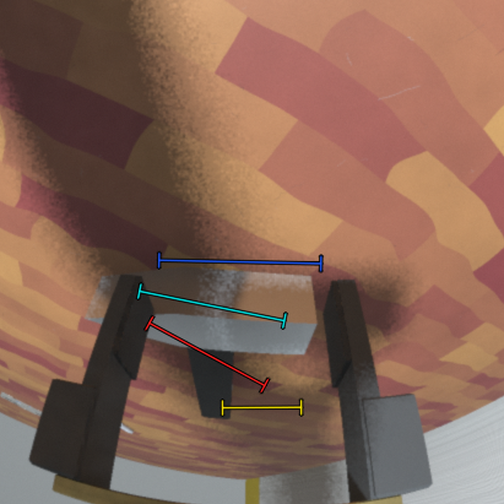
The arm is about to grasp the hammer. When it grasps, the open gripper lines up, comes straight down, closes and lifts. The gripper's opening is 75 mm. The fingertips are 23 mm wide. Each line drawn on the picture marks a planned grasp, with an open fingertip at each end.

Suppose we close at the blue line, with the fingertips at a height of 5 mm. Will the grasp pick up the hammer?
No.
